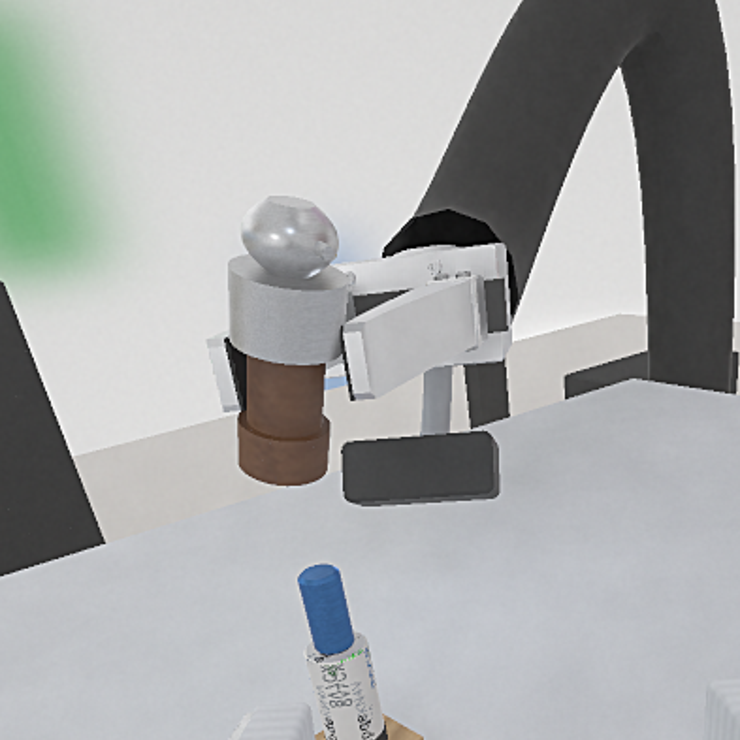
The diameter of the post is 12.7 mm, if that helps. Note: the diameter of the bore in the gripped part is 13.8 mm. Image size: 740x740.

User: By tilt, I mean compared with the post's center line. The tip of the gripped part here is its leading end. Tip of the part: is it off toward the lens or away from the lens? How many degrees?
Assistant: Away from the lens, 13°
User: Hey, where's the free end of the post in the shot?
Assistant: (317, 571)
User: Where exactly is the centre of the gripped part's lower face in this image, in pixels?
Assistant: (283, 464)
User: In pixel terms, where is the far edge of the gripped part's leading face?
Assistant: (281, 444)
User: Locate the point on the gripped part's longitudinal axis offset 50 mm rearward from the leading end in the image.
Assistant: (289, 269)
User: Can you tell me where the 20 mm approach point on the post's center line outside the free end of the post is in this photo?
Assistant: (302, 508)
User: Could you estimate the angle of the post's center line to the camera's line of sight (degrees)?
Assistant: 66 degrees
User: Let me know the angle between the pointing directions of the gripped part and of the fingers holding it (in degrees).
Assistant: 99 degrees
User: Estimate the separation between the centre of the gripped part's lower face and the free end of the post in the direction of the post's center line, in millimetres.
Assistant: 33 mm
